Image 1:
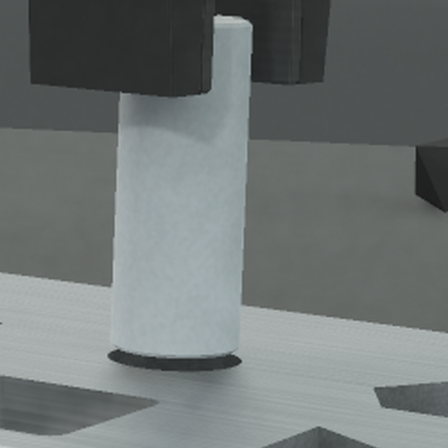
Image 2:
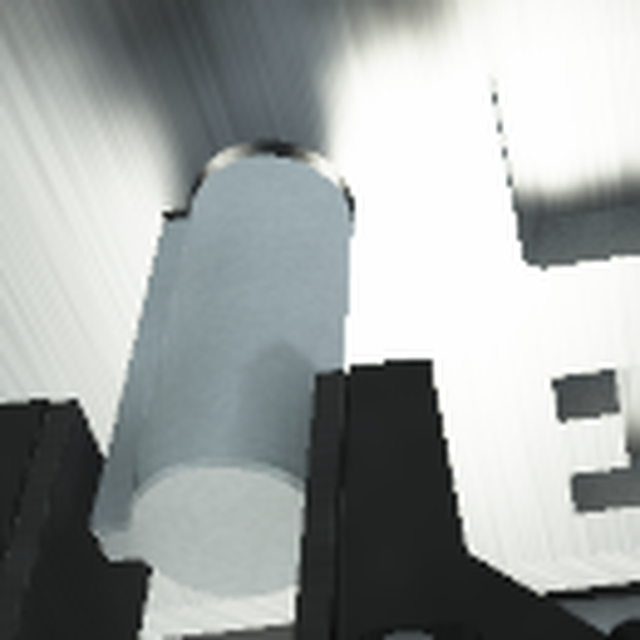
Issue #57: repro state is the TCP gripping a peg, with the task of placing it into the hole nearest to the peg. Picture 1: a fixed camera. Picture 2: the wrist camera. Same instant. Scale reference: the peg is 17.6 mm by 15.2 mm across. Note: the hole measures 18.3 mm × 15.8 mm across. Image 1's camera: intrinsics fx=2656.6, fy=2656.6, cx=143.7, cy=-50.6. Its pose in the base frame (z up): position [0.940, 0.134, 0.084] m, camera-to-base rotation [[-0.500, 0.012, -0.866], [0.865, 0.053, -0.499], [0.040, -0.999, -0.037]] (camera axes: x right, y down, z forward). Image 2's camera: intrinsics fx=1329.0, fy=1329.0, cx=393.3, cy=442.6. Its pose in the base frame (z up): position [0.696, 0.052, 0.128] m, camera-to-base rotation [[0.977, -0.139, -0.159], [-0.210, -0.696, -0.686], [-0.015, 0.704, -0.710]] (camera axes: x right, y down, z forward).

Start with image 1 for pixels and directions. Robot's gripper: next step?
Roll the peg 3° counterclockwise, as seen from its rear end. Then guide it straight in.
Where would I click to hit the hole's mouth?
[174, 358]
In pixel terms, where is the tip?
[174, 346]
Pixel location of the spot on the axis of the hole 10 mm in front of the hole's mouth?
[177, 273]
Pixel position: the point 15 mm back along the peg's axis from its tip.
[179, 219]
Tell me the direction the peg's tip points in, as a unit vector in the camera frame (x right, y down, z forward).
[-0.04, 1.00, 0.04]
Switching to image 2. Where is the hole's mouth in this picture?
[273, 214]
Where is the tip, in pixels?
[272, 223]
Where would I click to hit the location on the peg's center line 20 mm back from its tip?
[253, 365]
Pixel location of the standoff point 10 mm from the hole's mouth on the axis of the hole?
[264, 279]
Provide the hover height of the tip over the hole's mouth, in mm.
1
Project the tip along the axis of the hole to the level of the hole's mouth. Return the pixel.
[273, 214]
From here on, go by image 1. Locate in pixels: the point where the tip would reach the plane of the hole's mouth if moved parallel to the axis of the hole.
[174, 358]
